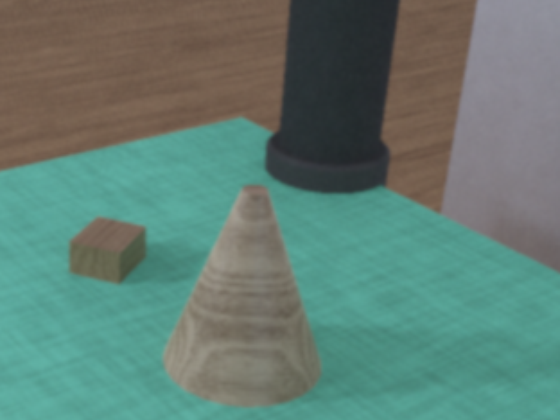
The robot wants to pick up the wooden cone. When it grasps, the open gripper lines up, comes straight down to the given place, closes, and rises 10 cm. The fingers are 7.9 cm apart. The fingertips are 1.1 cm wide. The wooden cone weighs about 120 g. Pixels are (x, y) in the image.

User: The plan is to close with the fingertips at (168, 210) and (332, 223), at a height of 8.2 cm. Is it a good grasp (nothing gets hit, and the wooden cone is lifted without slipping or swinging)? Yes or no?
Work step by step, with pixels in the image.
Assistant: Way in: clear.
The fingers overlap it by 1.5 cm from their tips.
Width at the pads: 2.2 cm
Once gripped, the pads press on it about 20° from head-on.
Weight: about 120 g
Center of mass: (245, 313), 0.1 cm horizontally from the middle of where it's gripped
The pads can hold that.
Answer: Yes
